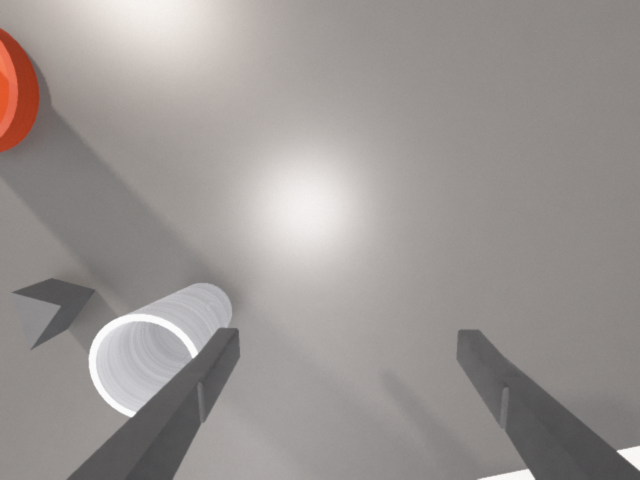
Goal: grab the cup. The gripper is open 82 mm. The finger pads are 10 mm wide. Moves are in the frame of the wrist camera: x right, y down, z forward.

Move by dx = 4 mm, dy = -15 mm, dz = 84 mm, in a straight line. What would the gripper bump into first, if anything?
Nothing
